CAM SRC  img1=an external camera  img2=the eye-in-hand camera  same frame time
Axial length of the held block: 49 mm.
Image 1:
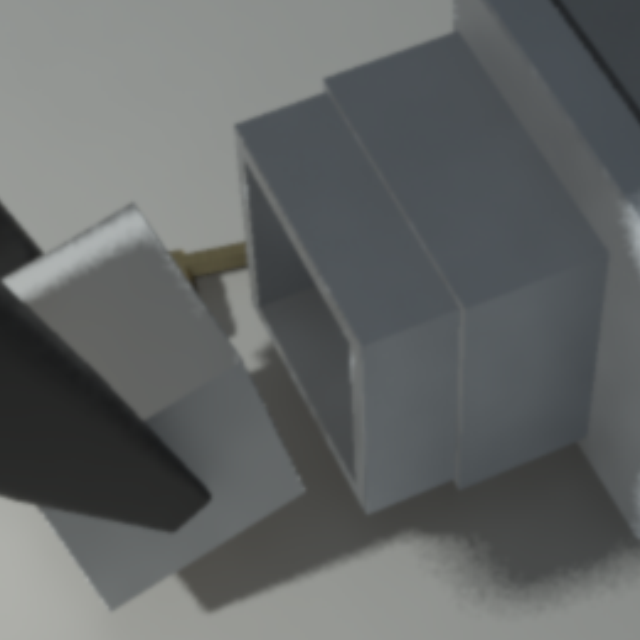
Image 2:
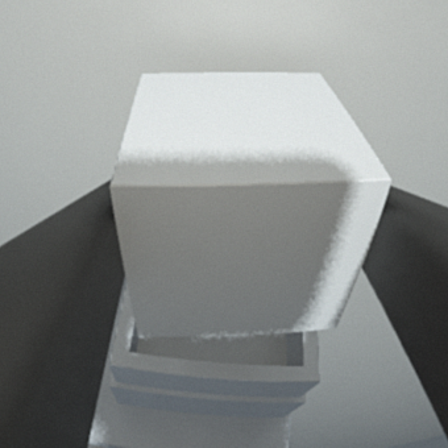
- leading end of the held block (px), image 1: x=221, y=347
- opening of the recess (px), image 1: x=300, y=323
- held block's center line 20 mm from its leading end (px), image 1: x=140, y=397
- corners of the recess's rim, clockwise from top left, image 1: x=244, y=158, x=349, y=343, x=355, y=484, x=259, y=307
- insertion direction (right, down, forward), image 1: [0.91, -0.35, 0.24]
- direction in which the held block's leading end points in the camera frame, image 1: [0.85, -0.52, 0.13]
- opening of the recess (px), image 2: x=222, y=287
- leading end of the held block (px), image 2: x=232, y=263
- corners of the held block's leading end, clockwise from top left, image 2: x=152, y=207, x=299, y=205, x=336, y=328, x=138, y=336
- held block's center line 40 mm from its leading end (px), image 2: x=240, y=148
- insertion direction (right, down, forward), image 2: [-0.06, 0.75, 0.65]
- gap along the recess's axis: 18.1 mm
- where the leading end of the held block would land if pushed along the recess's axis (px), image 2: x=225, y=290
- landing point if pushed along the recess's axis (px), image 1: x=299, y=317

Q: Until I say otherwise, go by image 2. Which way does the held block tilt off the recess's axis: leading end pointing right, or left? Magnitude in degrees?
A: right, 7 deg

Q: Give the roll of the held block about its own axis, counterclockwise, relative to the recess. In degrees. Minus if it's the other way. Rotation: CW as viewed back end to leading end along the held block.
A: 5

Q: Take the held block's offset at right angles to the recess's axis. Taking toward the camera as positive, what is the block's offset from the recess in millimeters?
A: 1.1 mm

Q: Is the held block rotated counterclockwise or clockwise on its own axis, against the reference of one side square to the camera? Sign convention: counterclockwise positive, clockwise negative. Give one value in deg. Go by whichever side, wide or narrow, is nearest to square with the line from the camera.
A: 7

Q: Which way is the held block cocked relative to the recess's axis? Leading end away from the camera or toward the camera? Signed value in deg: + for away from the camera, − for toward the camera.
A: -9

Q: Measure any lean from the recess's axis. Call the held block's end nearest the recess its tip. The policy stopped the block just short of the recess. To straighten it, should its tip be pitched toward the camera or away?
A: Its tip should be pitched away from the camera.

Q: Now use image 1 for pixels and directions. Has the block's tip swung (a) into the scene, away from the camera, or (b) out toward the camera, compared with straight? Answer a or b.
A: b

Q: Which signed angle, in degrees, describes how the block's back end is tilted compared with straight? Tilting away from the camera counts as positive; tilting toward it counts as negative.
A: +6°
